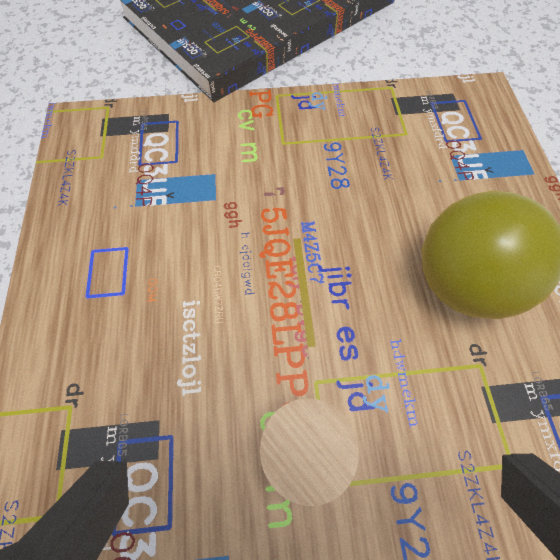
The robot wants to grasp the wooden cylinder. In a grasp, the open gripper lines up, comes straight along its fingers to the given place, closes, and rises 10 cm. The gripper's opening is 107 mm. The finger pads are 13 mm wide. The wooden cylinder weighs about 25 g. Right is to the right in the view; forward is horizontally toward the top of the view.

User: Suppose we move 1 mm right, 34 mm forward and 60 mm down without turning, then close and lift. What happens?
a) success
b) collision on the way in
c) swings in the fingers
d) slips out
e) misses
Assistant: d

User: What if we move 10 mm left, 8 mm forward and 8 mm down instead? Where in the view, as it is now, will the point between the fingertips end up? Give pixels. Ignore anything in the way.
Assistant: (279, 450)

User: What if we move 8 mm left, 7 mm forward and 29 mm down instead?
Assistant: (287, 453)

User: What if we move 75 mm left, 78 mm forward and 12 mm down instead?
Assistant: (117, 259)

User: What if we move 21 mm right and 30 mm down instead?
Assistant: (368, 475)
